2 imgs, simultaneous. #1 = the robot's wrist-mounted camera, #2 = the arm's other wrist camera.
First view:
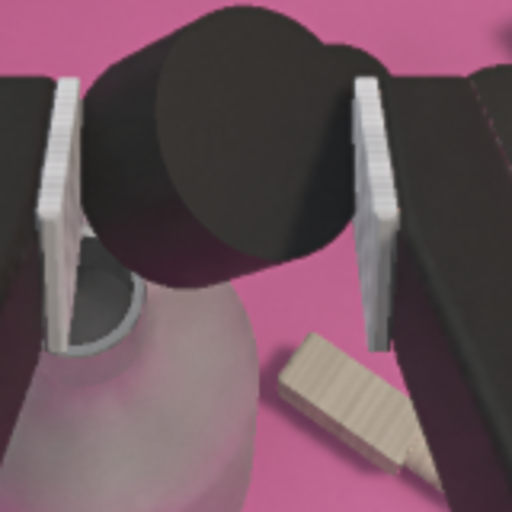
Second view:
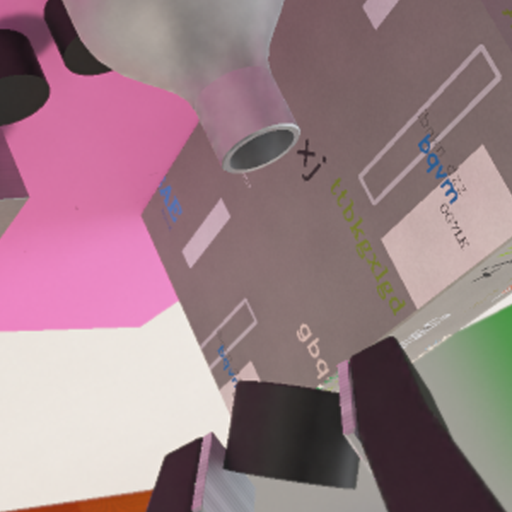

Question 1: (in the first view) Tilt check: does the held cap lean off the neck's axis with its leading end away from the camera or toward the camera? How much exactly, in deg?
away, 11.7°
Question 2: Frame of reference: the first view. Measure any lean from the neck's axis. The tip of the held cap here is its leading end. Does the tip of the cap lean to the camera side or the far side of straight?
It leans to the far side, by 11.7°.
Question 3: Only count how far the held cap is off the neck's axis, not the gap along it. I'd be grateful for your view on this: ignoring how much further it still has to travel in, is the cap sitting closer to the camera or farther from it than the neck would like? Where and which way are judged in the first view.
closer
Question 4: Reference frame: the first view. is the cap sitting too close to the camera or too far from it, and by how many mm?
too close to the camera, 2.9 mm
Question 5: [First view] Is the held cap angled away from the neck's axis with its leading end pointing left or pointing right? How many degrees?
left, 32.1°
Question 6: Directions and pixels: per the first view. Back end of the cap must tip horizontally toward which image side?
Left
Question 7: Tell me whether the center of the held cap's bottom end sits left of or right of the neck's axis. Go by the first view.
right
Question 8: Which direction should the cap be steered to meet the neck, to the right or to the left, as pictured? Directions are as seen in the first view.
It should be steered to the left.
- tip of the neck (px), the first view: (77, 289)
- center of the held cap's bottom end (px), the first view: (174, 167)
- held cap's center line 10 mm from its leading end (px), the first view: (245, 138)
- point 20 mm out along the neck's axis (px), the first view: (62, 220)
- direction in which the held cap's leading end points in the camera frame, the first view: [-0.55, 0.35, 0.76]
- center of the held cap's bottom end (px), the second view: (302, 390)
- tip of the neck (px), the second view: (261, 150)
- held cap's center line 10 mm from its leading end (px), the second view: (291, 460)
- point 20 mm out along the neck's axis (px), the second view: (317, 262)
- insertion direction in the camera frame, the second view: [-0.42, -0.87, 0.25]
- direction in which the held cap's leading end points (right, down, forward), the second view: [0.15, -0.97, 0.17]
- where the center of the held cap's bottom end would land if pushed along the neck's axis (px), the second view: (203, 181)
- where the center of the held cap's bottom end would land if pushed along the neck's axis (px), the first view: (182, 301)
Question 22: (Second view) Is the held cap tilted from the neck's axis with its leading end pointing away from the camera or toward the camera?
toward
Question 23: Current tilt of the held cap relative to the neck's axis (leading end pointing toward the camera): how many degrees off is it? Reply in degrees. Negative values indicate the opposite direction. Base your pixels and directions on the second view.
+3.0
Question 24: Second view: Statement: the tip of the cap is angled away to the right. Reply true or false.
true
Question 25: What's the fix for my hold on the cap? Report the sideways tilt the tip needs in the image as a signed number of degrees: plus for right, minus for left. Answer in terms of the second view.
-33.9°
